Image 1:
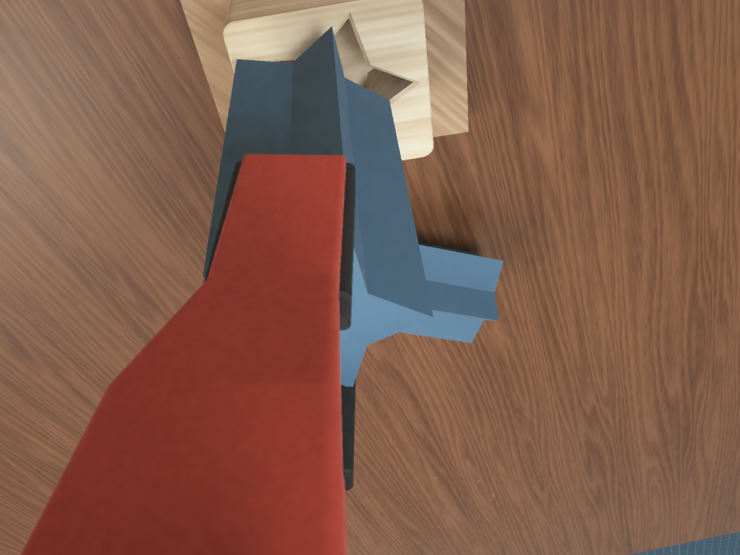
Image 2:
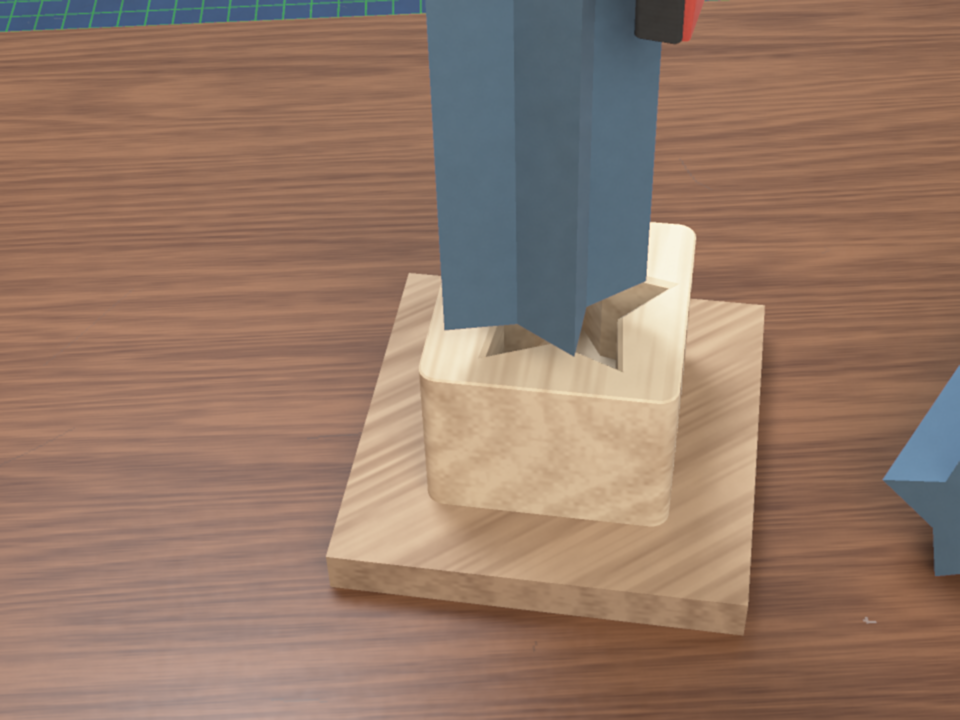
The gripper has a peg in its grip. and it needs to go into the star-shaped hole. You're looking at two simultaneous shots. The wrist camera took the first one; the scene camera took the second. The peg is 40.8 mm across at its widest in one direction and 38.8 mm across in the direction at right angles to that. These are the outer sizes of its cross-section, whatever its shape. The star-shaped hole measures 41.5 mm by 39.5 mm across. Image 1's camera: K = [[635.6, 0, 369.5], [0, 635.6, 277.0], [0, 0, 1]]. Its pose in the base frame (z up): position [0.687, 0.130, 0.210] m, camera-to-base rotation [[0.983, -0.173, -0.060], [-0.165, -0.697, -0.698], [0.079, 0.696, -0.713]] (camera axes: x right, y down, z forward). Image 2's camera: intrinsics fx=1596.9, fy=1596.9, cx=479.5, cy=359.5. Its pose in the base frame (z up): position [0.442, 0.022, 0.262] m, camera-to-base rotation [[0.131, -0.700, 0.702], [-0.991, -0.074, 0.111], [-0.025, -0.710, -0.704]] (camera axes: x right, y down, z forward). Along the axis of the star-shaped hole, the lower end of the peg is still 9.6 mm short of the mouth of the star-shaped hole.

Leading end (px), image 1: (309, 102)
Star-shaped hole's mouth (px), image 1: (336, 96)
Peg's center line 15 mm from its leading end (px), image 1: (309, 133)
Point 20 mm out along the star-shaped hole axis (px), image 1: (340, 134)
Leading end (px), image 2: (534, 283)
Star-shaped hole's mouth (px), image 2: (562, 297)
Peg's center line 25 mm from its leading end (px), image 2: (534, 181)
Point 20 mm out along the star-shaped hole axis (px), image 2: (563, 220)
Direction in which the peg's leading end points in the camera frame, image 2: [0.03, 0.71, 0.70]
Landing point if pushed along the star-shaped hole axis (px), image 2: (535, 319)
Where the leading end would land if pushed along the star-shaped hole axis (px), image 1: (308, 85)

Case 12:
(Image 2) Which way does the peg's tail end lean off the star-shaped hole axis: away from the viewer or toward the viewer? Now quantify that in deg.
0 degrees

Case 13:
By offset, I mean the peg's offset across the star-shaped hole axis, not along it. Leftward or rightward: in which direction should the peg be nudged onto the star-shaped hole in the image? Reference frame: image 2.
Rightward

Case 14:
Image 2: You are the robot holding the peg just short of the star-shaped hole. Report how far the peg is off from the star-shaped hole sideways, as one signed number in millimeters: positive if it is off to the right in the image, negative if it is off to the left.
-5.5 mm

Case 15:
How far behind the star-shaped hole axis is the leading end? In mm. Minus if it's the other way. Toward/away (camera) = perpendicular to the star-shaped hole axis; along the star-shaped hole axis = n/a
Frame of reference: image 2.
-6.4

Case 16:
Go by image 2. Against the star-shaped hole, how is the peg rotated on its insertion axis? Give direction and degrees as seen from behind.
Clockwise 8°
